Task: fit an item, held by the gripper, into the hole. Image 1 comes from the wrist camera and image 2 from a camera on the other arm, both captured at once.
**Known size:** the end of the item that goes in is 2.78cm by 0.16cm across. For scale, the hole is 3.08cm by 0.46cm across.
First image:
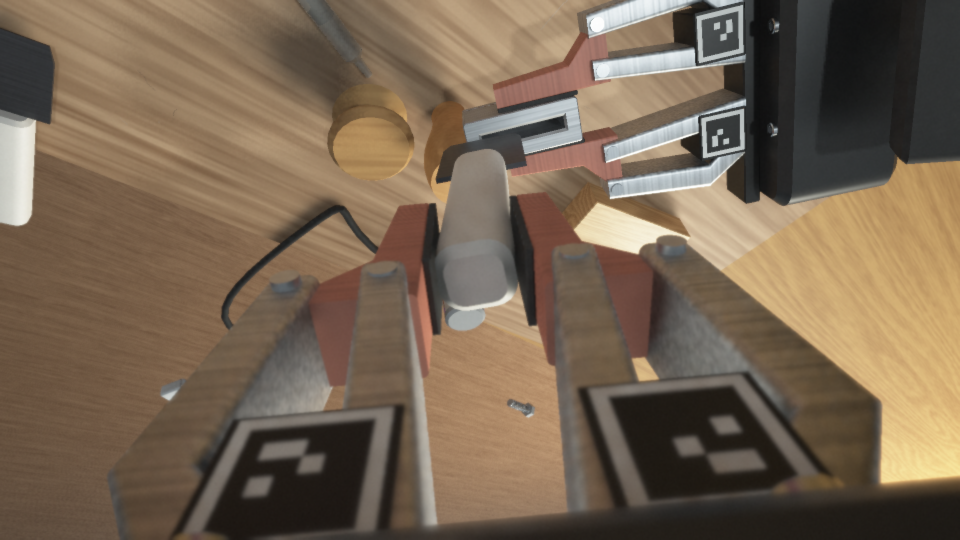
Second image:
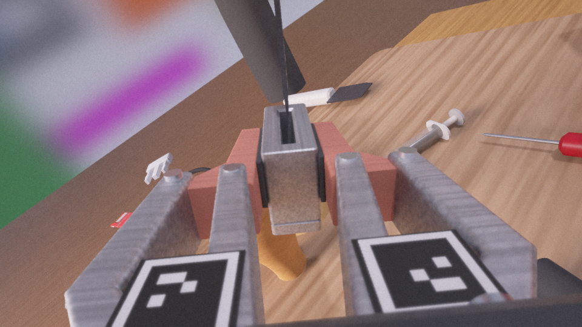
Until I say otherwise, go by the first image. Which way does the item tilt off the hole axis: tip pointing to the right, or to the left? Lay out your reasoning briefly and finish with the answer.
Tip at (482, 140)
50 mm back along its center line: (480, 182)
If it were straight, that would be at (490, 179)
The difference has a component of 10.3 px to the left
At about 3.53 px/mm, that's 10.3 / 3.53 = 2.9 mm
Its tail end leans asin(2.9 / 50) = 3° that way, so its tip points to the right
Answer: right
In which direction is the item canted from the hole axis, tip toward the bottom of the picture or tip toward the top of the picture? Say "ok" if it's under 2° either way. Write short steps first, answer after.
Tip at (482, 140)
50 mm back along its center line: (480, 182)
If it were straight, that would be at (490, 179)
The difference has a component of 3.0 px toward the bottom of the picture
At about 3.43 px/mm, that's 3.0 / 3.43 = 0.9 mm
Its tail end leans asin(0.9 / 50) = 1° that way, so its tip points toward the top of the picture
Answer: ok
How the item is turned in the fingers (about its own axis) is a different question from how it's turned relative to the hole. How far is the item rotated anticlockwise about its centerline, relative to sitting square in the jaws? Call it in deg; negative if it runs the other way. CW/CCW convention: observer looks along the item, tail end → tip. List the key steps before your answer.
Across its tip, its midline runs from (451, 146) to (513, 133)
Square in the fingers, that would run from (450, 142) to (514, 137)
So it's rolled about 7° anticlockwise
Answer: 7
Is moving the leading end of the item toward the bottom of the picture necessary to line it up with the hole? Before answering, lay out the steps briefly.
Tip at (482, 140), hole at (523, 132)
Gap along the axis ≈ 0.9 mm
Pushed straight in, it lands at (482, 139)
Its miss has a component of 6.9 px toward the bottom of the picture
Scale that way ≈ 2.74 px/mm
Offset = 6.9 / 2.74 = 2.5 mm
Answer: no
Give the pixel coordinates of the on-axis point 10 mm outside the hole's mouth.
(526, 138)
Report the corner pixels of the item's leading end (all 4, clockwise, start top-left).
(451, 145), (513, 132), (513, 134), (451, 147)
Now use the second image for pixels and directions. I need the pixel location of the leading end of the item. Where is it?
(287, 106)
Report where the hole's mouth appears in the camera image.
(286, 123)
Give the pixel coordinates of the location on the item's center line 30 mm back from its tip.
(279, 21)
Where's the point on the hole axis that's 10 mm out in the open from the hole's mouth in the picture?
(283, 95)
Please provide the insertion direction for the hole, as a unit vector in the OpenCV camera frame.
[0.08, 0.88, 0.47]
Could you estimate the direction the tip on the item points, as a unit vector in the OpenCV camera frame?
[0.09, 0.90, 0.42]
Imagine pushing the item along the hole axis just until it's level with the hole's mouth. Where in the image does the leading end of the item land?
(287, 109)
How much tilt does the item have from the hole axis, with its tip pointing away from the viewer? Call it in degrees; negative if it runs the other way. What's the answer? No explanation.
-3
